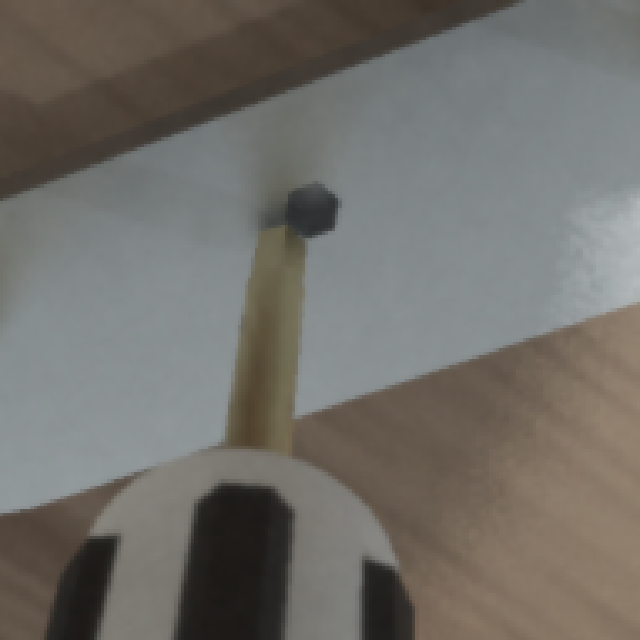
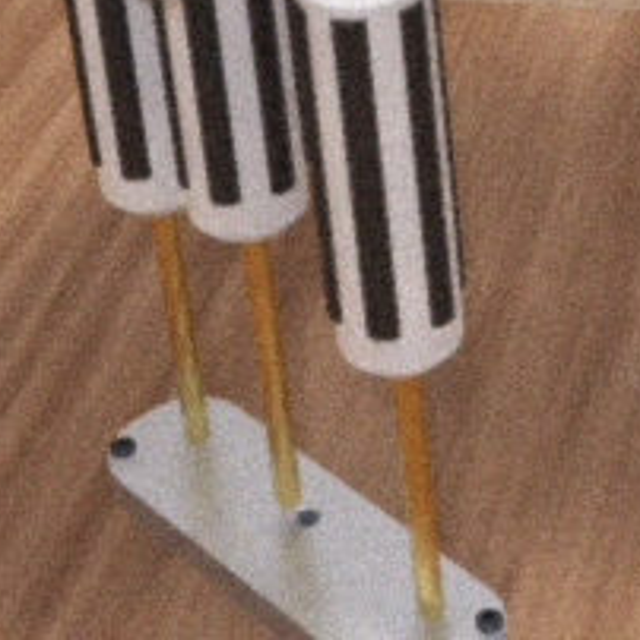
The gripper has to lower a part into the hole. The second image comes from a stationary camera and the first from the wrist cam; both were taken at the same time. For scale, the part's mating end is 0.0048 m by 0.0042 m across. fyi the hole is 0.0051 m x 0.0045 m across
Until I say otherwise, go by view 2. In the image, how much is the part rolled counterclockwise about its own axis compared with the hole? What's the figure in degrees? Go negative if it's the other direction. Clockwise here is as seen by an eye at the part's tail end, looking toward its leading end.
-3
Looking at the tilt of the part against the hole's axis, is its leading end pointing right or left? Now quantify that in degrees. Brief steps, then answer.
Leading end at (288, 501)
50 mm back along its center line: (257, 269)
If it were straight, that would be at (257, 272)
The difference has a component of 0.4 px right
At about 5.91 px/mm, that's 0.4 / 5.91 = 0.1 mm
Its tail end leans asin(0.1 / 50) = 0° that way
=> 0°
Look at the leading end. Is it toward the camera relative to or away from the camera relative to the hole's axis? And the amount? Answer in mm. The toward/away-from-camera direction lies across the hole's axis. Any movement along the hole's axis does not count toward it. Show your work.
View 2: leading end at (288, 501), hole at (308, 518)
View 1: leading end at (280, 249), hole at (312, 210)
Let g be the gap along the axis, d the offset away from view 2's camera, and s the offset to the right in view 2
s ≈ -3.0 mm
In view 2 it looks 3.4 mm out along the axis: 0.76 g + 0.65 d = 3.4
In view 1 it looks -2.6 mm across the axis (right is positive): -0.98 d + 0.18 s = -2.6
Solving: g = 2.7 mm, d = 2.1 mm
=> Away, 2.1 mm
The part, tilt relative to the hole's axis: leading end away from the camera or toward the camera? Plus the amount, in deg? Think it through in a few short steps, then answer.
If it were straight, the part would be seen about 50° from end-on
It's seen about 50° from end-on
Its tail end leans 50 - 50 = 0°
=> 0°
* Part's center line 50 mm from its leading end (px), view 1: (249, 505)
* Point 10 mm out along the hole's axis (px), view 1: (310, 251)
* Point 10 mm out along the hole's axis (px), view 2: (302, 474)
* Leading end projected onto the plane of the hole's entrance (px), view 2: (290, 513)
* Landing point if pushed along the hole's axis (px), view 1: (281, 238)
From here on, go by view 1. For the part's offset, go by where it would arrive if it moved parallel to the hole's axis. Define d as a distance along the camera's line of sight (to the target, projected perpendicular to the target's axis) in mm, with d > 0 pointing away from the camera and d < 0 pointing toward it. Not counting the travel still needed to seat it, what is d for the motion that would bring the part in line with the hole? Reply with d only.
-2.6
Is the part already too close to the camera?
No
